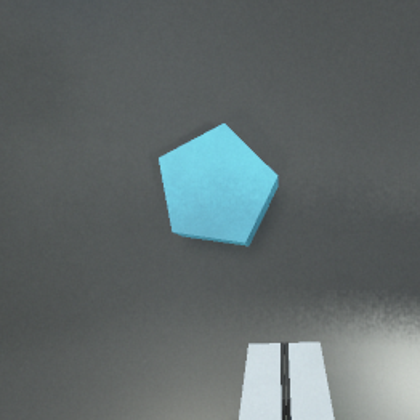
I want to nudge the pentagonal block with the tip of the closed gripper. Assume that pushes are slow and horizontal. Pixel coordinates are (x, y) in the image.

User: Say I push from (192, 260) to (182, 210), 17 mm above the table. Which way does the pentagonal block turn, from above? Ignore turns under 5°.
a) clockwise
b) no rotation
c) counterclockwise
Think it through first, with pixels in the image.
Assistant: In the image, it goes mostly up.
The center of mass is at (219, 191).
The push's line passes left of the center of mass.
Pushing up, left of the center of mass, turns it clockwise.
Answer: a
